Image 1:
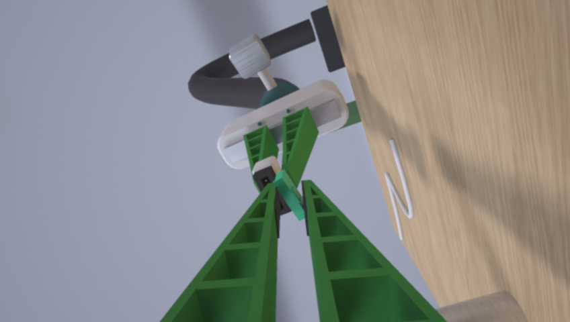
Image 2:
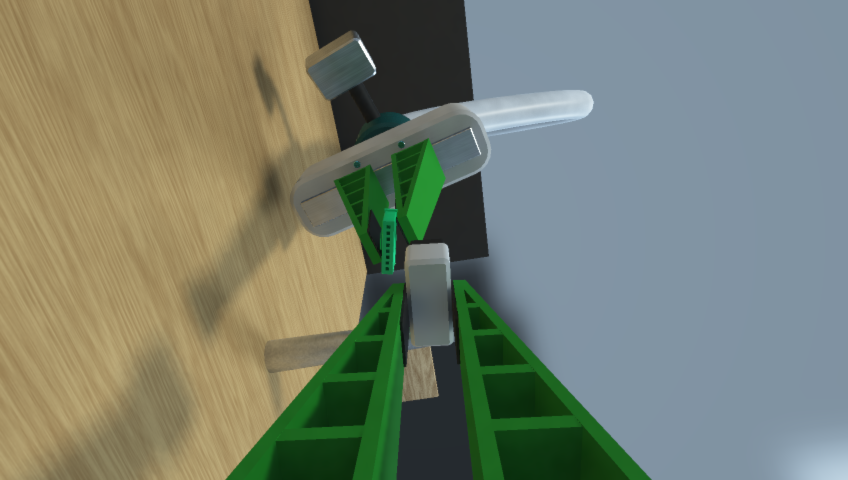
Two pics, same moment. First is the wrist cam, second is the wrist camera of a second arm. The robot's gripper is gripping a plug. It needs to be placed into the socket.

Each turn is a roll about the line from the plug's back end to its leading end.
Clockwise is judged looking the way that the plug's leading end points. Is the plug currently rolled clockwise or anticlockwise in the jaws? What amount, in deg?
anticlockwise, 27 deg
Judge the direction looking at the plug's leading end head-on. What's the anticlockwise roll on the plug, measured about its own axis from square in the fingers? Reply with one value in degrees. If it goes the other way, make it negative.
-27
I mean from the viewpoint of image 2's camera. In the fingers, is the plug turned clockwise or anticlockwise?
clockwise
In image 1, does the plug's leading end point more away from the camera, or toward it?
away
